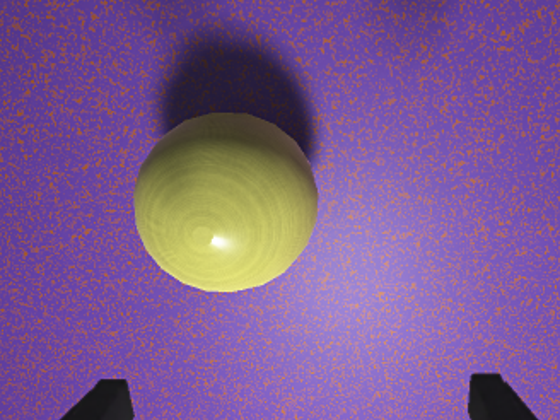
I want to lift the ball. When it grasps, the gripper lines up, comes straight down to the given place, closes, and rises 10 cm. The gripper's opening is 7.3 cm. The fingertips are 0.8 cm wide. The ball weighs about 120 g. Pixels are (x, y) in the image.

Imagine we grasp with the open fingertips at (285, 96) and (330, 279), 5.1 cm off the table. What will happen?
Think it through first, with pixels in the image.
Way in: clear.
The fingers overlap it by 0.4 cm from their tips.
They meet a corner or a slope.
That's too steep for friction to hold.
Answer: It slips out as the fingers close.
